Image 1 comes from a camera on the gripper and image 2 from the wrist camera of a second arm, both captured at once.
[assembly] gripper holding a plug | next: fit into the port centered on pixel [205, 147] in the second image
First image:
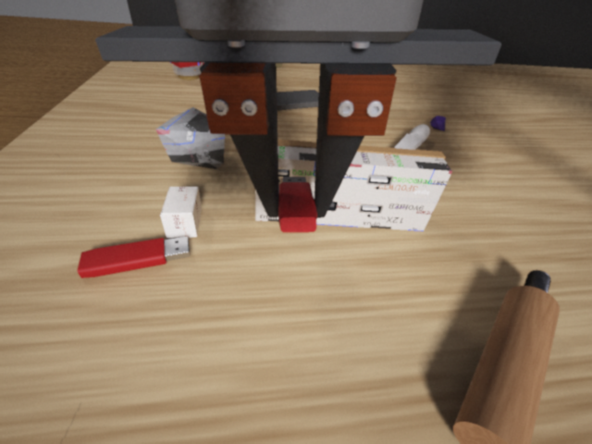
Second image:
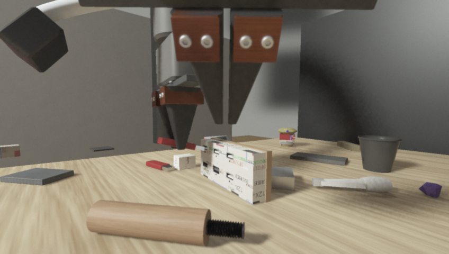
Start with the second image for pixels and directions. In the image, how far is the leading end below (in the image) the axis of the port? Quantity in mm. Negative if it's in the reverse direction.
1

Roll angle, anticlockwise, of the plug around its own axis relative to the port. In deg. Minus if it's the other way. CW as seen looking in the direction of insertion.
4

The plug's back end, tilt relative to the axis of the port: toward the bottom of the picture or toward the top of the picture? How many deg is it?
up, 14°

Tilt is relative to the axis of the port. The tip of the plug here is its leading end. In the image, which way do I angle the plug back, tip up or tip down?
Tip up

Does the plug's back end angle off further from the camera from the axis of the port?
no

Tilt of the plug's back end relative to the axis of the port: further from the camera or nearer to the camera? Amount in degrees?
nearer, 4°

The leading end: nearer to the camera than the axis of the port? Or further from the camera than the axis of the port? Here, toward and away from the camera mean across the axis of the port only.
nearer

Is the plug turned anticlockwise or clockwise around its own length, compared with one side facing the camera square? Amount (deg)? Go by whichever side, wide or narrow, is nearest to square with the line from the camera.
Can't tell exactly from this view: somewhere between 27° clockwise and 18° anticlockwise. A closer look or another angle would help.

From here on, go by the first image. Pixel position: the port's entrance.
(278, 172)

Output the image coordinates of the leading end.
(294, 180)

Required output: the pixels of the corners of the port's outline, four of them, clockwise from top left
(267, 168), (290, 169), (289, 177), (267, 175)

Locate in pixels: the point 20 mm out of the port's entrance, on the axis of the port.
(276, 194)

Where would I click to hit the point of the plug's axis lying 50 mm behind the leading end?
(298, 224)

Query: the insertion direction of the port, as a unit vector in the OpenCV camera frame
[0.01, -0.66, 0.75]

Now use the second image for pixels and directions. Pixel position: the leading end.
(202, 148)

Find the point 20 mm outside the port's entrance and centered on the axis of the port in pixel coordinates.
(189, 148)

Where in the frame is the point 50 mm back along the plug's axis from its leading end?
(160, 140)

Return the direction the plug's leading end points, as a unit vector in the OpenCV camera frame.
[0.82, 0.21, 0.54]

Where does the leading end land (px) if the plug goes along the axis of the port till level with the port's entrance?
(208, 147)

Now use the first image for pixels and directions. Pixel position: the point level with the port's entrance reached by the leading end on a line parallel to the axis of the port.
(294, 172)

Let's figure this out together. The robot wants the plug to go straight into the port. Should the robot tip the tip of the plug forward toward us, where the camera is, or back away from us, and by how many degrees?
Forward toward us, 14 degrees.

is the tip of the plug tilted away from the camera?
yes
